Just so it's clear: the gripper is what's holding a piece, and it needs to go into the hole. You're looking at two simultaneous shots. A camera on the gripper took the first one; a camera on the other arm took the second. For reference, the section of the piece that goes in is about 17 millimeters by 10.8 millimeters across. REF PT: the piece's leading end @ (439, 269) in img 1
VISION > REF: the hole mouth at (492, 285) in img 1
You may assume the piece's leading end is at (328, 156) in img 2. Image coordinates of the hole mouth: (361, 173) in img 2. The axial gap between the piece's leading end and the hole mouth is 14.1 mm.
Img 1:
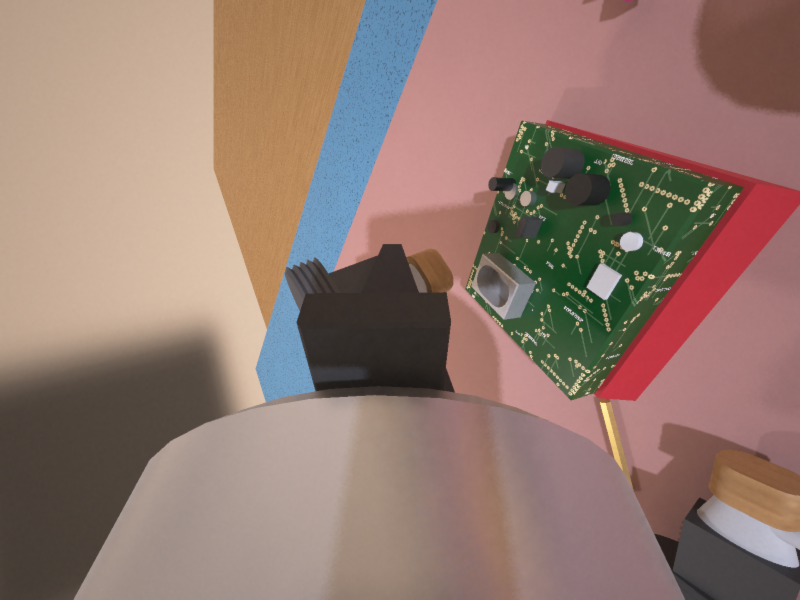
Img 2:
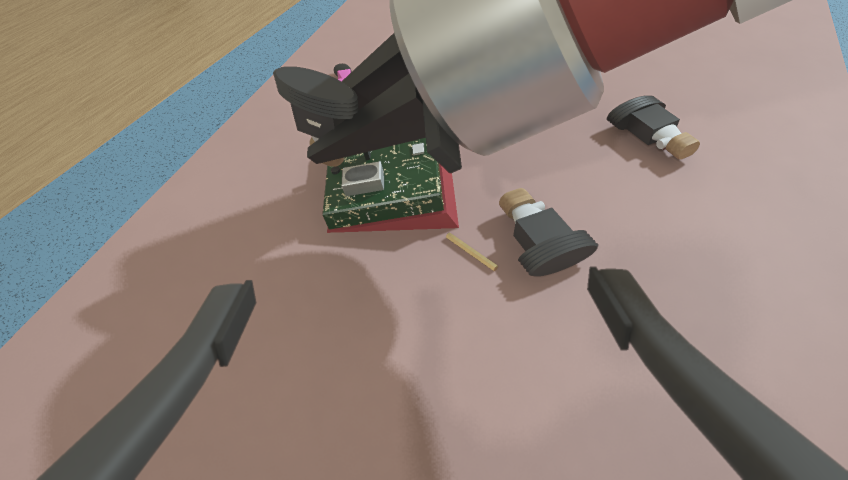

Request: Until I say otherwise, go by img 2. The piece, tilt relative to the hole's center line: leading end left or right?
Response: left
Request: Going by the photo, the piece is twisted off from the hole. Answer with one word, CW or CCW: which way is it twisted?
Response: CW
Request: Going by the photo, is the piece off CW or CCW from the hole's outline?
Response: It's off 28° CW.
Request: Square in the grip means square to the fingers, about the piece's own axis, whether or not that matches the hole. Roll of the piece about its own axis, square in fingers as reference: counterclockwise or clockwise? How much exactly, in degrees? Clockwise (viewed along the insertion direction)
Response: 28° clockwise
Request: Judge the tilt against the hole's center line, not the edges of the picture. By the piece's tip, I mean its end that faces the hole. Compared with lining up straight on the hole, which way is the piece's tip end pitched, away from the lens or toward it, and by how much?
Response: Away from the lens, 15°
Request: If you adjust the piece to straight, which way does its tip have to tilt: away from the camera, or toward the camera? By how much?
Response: Toward the camera, 15 degrees
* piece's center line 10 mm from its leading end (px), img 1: (417, 278)
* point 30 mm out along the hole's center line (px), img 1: (415, 293)
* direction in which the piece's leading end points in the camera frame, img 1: [0.83, -0.37, 0.42]
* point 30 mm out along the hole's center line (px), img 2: (344, 126)
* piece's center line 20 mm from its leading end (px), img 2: (323, 129)
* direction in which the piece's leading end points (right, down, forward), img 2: [-0.02, 0.51, 0.86]
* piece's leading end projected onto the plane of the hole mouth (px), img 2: (336, 177)
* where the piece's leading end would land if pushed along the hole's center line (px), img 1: (471, 266)
